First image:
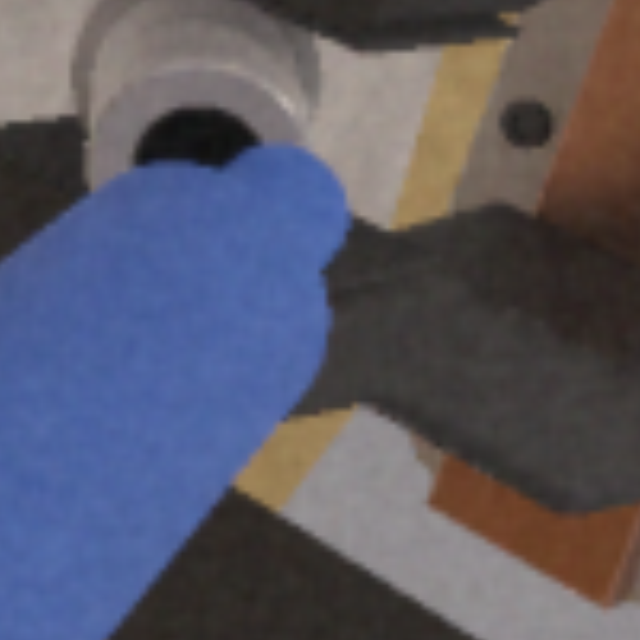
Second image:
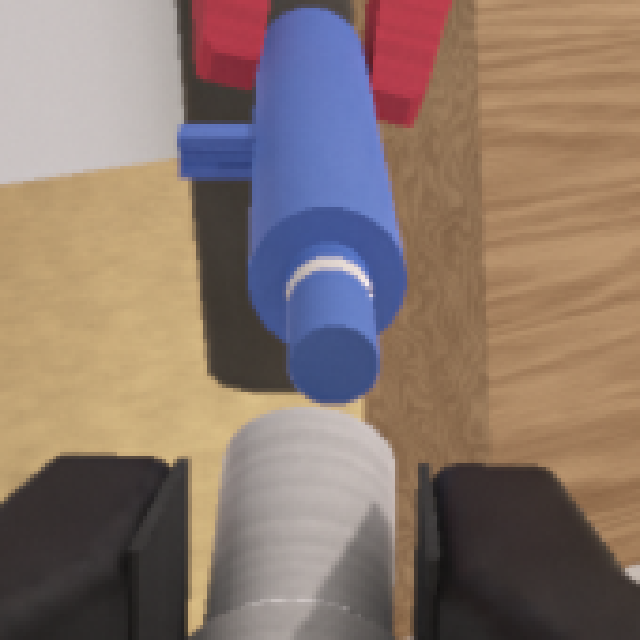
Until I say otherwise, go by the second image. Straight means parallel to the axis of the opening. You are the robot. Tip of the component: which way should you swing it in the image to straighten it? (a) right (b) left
b
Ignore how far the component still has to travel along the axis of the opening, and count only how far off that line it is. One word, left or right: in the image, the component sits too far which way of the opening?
right
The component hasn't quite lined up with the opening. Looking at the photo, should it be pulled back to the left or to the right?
It should be pulled back to the left.
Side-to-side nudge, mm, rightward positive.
-1 mm
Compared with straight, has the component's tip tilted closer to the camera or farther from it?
Closer to the camera.
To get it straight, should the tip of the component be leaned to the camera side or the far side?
Lean it 18° to the far side.
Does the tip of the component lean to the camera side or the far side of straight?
It leans to the camera side, by 18°.
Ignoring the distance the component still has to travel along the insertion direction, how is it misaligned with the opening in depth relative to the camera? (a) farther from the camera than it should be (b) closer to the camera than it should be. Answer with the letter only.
b
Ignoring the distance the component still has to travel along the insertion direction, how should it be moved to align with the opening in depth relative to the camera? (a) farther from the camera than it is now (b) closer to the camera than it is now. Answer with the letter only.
a
